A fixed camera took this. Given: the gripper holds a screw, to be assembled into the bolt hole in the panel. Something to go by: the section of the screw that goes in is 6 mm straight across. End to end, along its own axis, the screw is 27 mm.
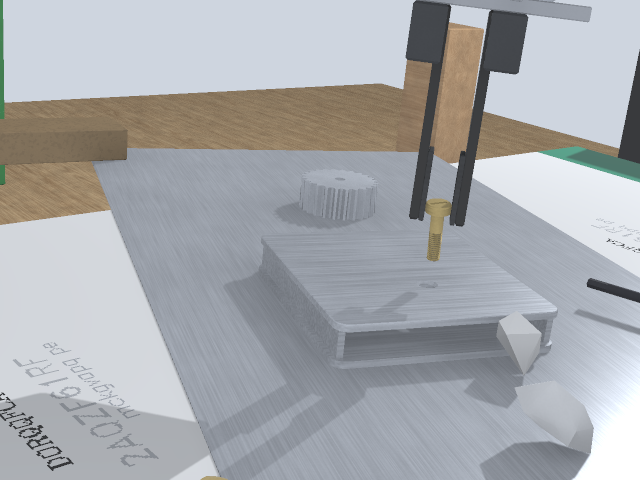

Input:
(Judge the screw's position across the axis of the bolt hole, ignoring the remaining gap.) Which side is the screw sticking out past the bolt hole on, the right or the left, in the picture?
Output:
right

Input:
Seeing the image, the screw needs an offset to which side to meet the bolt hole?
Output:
The left

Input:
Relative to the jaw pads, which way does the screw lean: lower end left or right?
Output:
right

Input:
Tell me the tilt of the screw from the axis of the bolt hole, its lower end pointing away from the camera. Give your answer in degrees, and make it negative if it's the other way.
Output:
8

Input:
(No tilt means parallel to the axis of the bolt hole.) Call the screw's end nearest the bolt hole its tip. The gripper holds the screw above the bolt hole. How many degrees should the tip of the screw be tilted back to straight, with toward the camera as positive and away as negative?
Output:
+8°

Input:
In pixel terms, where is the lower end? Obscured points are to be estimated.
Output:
[433, 258]

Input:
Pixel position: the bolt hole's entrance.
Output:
[427, 283]

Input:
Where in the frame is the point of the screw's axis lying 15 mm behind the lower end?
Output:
[436, 228]

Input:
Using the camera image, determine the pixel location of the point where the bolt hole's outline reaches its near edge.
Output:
[426, 286]

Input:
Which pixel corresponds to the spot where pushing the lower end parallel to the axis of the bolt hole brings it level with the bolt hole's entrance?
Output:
[429, 283]

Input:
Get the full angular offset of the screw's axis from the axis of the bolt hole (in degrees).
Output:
8
